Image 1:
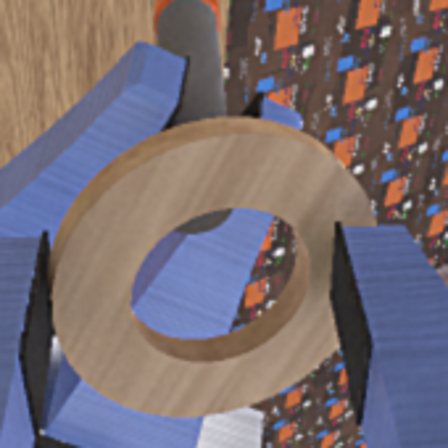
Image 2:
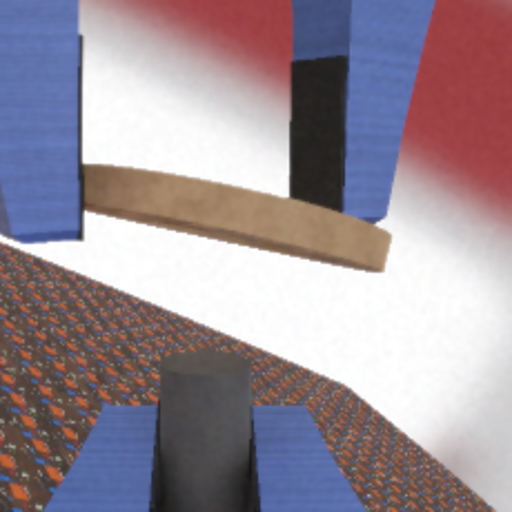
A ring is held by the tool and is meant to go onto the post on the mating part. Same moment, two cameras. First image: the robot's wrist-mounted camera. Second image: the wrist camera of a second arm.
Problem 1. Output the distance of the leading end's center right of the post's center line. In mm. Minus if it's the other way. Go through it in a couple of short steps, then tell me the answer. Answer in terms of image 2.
Leading end at (220, 237), post at (205, 362)
Gap along the axis ≈ 14.5 mm
Pushed straight on, it lands at (219, 360)
Its miss has a component of 13.4 px right
Scale that way ≈ 8.56 px/mm
Offset = 13.4 / 8.56 = 1.6 mm
Final answer: 1.6
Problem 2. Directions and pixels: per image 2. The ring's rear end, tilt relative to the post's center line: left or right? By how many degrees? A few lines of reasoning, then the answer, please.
Leading end at (220, 237)
10 mm back along its center line: (239, 152)
If it were straight, that would be at (221, 150)
The difference has a component of 18.0 px right
At about 8.93 px/mm, that's 18.0 / 8.93 = 2.0 mm
Its rear end leans asin(2.0 / 10) = 12° that way, so its leading end points left
Final answer: 12 deg right
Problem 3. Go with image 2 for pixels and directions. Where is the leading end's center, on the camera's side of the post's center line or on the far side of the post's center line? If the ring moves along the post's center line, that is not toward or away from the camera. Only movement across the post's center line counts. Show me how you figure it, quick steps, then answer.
Image 2: leading end at (220, 237), post at (205, 362)
Image 1: leading end at (211, 267), post at (192, 198)
Let g be the gap along the axis, d the offset away from image 2's camera, and s the offset to the right in image 2
s ≈ 1.6 mm
In image 2 it looks 14.2 mm out along the axis: 0.96 g + 0.27 d = 14.2
In image 1 it looks 7.8 mm out along the axis: 0.54 g - 0.73 d + 0.42 s = 7.8
Solving: g = 14.5 mm, d = 1.0 mm
Final answer: Far side
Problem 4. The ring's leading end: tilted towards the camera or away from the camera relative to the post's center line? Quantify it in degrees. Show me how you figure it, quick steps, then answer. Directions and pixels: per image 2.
If it were straight, the ring would be seen about 83° from end-on
It's seen about 92° from end-on
Its rear end leans 92 - 83 = 9° away from the camera, so its leading end points towards the camera
Final answer: 9 deg towards
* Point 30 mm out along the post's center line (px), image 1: (198, 360)
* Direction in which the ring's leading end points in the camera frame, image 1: [-0.27, -0.50, 0.82]
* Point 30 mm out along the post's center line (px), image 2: (208, 101)
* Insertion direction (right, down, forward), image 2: [-0.01, 0.94, 0.33]
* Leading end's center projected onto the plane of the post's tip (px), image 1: (207, 198)
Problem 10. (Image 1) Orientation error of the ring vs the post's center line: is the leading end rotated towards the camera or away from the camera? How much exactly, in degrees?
1 deg away
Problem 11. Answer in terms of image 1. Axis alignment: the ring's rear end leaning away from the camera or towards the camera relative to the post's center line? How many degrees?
1 deg towards
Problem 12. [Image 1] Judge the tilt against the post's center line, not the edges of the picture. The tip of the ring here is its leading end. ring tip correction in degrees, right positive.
14
